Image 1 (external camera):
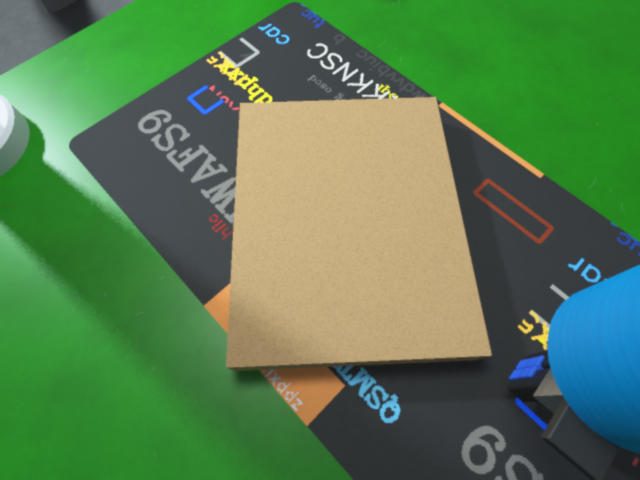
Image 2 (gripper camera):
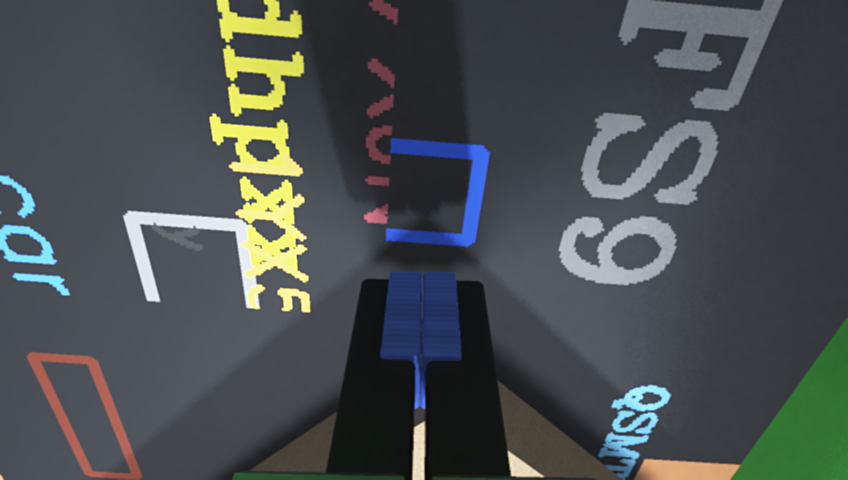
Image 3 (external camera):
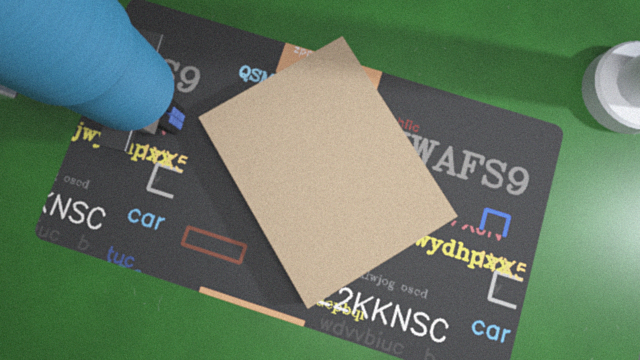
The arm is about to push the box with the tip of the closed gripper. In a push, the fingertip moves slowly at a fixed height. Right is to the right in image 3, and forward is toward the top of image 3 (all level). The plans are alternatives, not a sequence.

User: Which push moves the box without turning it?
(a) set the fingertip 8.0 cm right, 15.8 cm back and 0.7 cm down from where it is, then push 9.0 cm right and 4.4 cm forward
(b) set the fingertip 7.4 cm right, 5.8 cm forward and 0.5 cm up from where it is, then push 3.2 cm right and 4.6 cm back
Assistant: (b)
